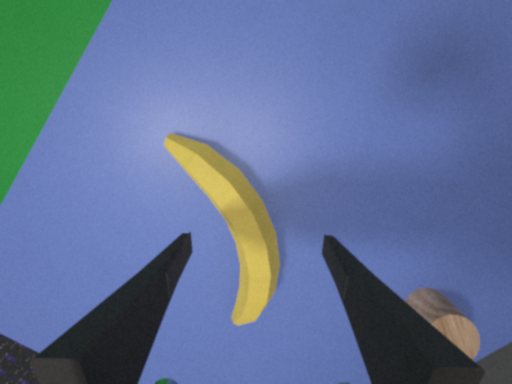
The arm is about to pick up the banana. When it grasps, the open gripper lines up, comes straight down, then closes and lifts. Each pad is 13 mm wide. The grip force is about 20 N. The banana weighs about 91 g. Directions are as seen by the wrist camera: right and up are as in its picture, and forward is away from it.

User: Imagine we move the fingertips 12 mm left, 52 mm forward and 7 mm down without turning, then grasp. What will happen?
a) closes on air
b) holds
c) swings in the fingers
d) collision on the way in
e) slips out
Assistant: b
